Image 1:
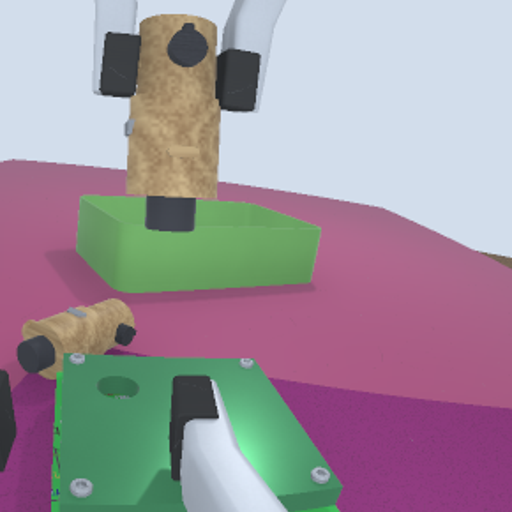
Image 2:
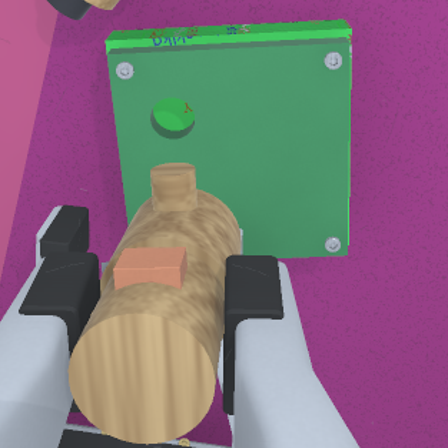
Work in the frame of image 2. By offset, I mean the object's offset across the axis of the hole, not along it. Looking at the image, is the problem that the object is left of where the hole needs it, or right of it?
It's right of it.
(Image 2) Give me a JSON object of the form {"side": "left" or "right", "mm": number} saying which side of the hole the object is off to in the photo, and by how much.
{"side": "right", "mm": 10.9}
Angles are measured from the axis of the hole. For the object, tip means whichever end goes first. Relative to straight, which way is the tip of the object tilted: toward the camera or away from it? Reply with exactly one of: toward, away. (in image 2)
away
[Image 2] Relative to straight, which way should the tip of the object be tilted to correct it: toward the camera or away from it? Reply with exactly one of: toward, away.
toward
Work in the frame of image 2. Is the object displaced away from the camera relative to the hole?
Yes
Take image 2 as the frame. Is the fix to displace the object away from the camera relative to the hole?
No
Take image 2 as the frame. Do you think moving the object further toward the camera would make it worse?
No
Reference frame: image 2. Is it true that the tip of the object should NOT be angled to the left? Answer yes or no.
no
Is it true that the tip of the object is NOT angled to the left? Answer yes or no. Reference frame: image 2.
yes
